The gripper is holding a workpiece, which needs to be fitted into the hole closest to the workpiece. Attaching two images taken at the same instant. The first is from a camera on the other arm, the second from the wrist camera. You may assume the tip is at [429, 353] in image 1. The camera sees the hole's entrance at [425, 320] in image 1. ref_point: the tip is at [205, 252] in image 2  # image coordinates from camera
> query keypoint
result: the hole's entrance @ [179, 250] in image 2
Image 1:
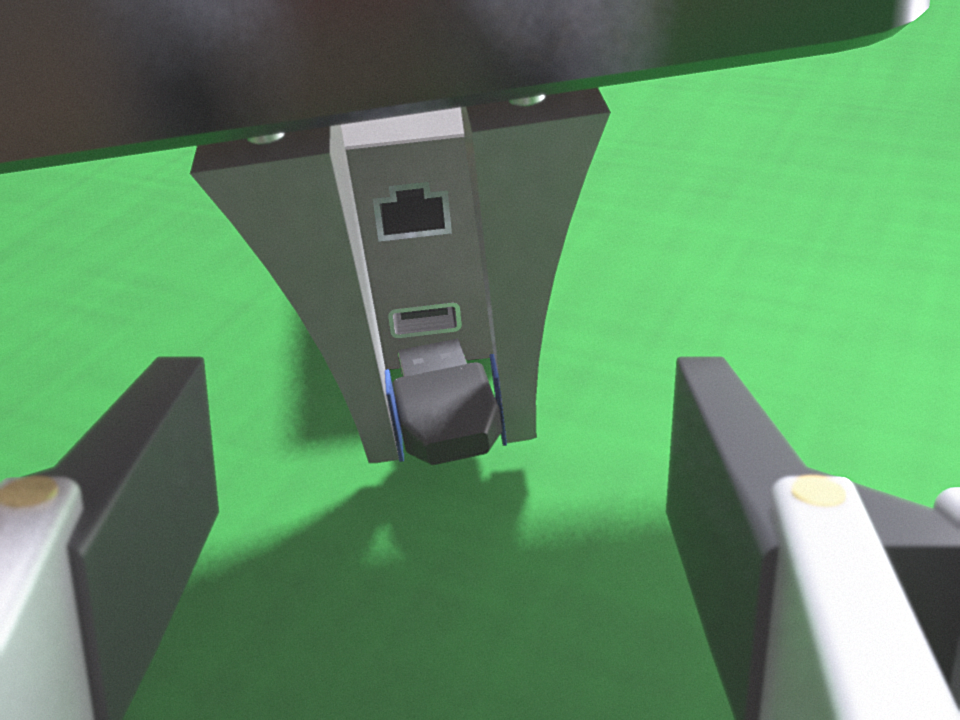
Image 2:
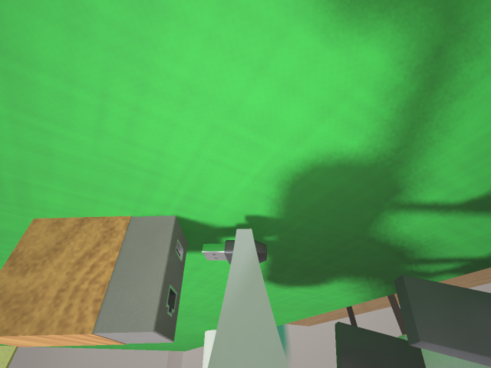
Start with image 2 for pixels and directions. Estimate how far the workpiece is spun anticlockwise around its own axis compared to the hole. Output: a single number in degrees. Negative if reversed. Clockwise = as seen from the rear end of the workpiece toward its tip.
2
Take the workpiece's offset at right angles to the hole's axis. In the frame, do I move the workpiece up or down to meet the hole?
up
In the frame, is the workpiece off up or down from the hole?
down
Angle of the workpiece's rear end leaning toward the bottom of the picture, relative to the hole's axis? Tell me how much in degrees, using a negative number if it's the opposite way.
2
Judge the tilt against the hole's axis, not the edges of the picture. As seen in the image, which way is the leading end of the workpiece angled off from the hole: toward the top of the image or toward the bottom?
top
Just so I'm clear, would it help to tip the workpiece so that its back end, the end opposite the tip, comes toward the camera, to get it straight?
No
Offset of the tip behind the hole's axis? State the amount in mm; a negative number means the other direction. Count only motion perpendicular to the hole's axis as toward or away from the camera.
-0.5
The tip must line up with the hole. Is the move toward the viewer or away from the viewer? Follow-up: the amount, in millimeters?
Away, 0.5 mm
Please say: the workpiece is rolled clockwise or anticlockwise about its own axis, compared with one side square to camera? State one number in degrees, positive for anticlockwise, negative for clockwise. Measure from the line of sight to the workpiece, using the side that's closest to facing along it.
-21
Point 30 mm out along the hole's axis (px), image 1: [435, 410]
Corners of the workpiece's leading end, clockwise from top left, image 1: [396, 349], [458, 337], [461, 357], [400, 369]
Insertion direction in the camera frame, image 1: [-0.10, -0.57, 0.81]
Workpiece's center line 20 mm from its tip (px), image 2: [242, 252]
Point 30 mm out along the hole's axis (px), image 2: [236, 249]
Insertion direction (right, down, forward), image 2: [-1.00, 0.03, 0.00]
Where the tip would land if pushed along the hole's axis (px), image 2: [179, 252]
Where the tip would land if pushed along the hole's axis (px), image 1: [425, 315]
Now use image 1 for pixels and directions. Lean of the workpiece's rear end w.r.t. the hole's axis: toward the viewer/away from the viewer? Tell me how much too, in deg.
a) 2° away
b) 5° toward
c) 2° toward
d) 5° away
b
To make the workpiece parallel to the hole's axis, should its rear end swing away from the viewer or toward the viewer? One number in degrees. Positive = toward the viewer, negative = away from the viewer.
-5
